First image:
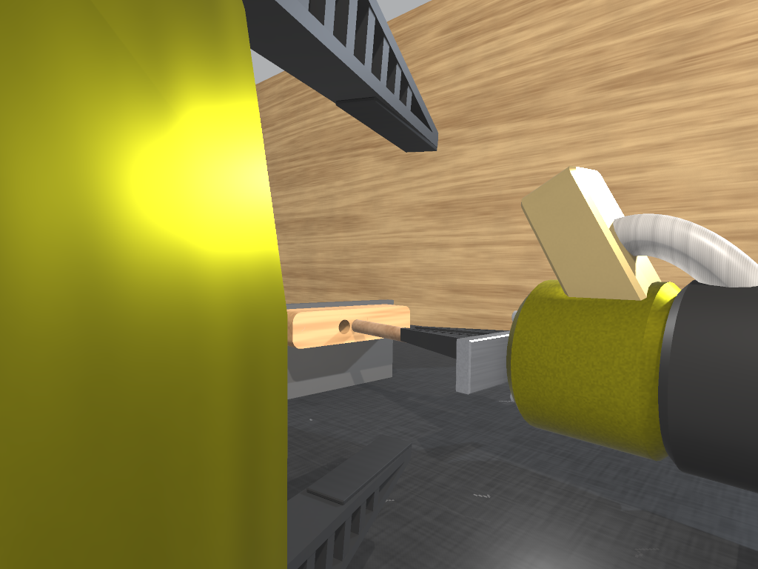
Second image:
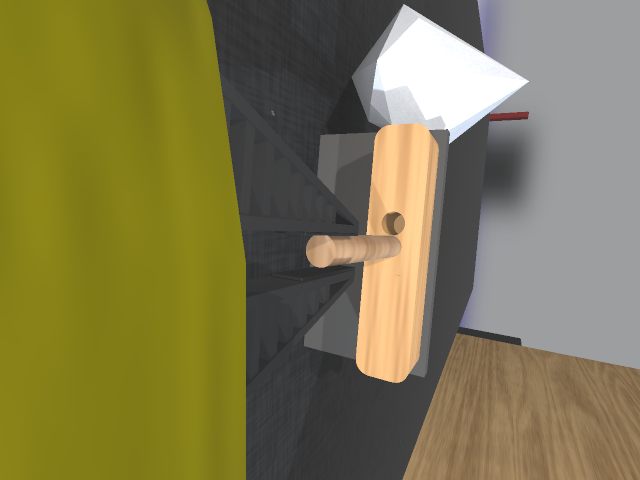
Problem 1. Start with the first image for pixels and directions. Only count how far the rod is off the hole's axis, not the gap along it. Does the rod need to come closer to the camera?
Yes.
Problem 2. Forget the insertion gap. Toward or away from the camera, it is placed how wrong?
Too far away from the camera
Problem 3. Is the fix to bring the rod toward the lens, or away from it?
Toward the lens, 8 mm.
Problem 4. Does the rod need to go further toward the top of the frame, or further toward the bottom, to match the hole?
Further toward the bottom
